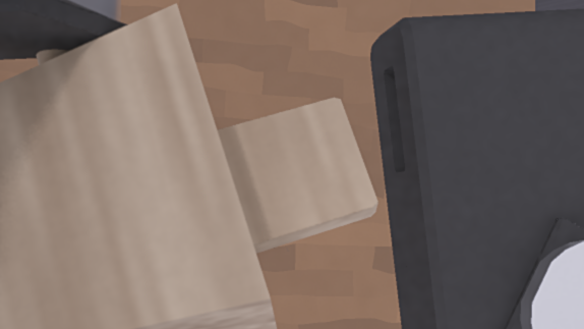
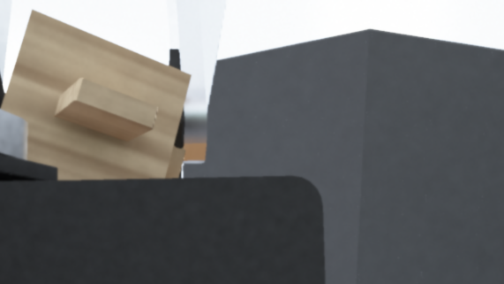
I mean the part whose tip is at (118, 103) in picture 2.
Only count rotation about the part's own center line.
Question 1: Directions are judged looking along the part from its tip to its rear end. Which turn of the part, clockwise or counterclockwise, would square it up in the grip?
Counterclockwise
